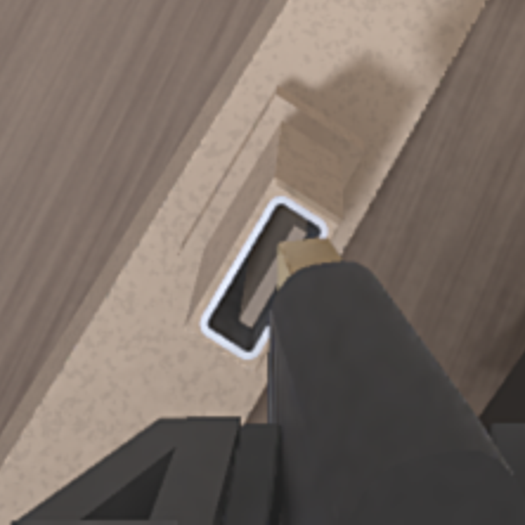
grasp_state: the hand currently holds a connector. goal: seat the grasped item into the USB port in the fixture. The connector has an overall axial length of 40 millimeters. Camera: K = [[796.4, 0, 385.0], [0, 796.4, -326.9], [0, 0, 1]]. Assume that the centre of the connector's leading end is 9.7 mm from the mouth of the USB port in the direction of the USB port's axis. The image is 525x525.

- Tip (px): (304, 324)
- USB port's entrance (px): (264, 276)
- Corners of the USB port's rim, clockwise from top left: (278, 199), (323, 228), (250, 355), (204, 325)
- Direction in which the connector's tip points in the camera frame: [-0.23, 0.37, 0.90]
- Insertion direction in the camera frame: [-0.08, 0.12, 0.99]
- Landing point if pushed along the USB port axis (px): (306, 254)
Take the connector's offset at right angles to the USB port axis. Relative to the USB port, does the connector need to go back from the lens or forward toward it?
Back from the lens, 2.0 mm.
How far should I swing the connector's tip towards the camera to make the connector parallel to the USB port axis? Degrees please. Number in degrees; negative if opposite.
+16
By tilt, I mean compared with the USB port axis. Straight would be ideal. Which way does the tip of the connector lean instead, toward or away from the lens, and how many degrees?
Away from the lens, 16°
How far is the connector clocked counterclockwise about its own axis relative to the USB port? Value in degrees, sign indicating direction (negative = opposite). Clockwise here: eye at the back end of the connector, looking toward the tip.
+33
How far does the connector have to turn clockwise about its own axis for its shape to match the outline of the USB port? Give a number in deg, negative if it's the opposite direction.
+33
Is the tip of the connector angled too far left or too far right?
Too far left
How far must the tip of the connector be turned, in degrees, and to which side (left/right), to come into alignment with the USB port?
8 degrees, right
